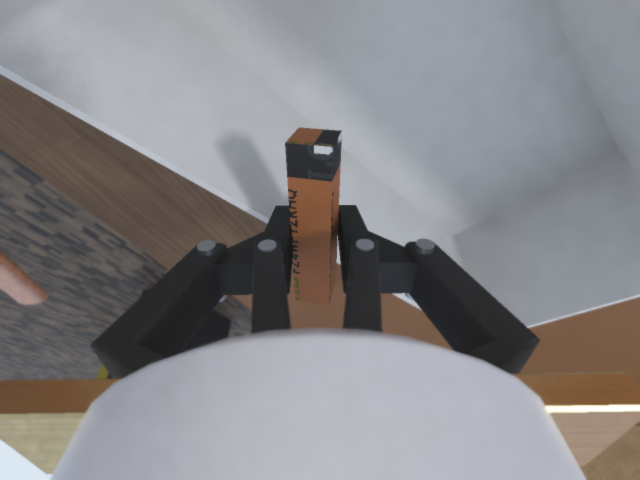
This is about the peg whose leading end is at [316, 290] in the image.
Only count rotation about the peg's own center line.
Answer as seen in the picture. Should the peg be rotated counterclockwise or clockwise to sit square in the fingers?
counterclockwise
